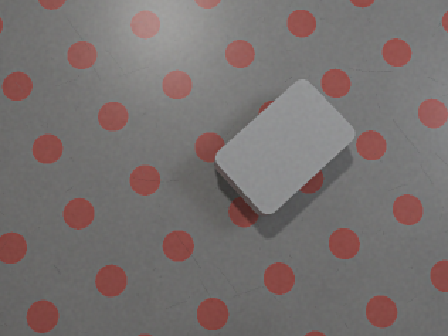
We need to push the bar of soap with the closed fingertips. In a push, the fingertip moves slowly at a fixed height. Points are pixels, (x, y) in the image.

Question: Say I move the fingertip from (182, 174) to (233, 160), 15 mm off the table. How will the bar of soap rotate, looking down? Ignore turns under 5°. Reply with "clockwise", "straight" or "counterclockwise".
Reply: straight
